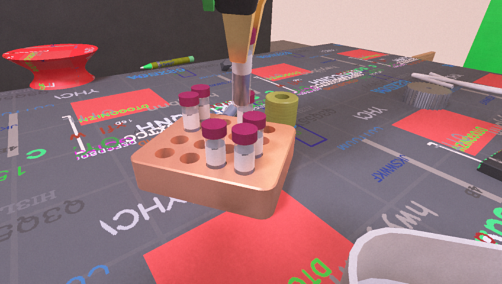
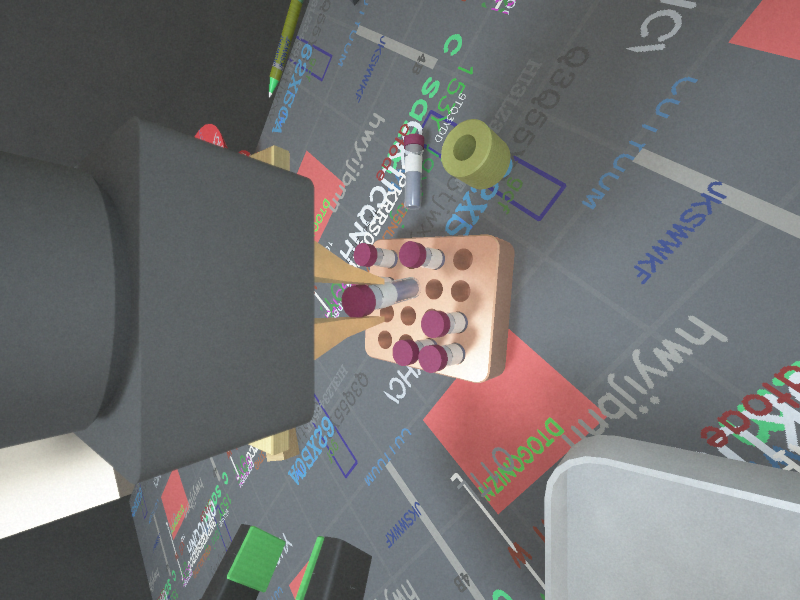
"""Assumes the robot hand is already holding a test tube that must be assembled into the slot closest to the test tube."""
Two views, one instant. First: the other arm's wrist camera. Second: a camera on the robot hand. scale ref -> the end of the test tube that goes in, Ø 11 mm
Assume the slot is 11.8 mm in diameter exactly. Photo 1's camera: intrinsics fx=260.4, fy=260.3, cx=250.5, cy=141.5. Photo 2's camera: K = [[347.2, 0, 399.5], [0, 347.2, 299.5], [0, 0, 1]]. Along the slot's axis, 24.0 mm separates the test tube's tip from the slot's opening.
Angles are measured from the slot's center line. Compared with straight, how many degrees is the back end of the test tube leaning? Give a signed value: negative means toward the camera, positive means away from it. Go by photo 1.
-11°
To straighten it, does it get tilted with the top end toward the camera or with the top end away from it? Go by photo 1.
Top away
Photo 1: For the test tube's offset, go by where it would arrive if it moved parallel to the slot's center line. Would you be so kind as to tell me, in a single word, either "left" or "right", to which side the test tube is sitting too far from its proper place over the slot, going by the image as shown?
right
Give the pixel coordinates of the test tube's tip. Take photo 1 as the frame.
(240, 103)
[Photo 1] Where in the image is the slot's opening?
(236, 136)
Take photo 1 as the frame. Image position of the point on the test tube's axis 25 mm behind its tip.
(241, 65)
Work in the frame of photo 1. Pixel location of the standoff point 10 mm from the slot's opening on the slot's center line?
(236, 123)
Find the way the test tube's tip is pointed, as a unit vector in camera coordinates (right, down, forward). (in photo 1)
[-0.05, 0.75, 0.66]
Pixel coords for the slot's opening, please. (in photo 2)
(433, 289)
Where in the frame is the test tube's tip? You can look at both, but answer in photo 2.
(412, 287)
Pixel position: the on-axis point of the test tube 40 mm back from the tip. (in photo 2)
(361, 300)
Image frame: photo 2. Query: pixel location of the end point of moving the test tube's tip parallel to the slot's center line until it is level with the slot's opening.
(438, 289)
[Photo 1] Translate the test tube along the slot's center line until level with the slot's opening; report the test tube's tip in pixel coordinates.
(240, 136)
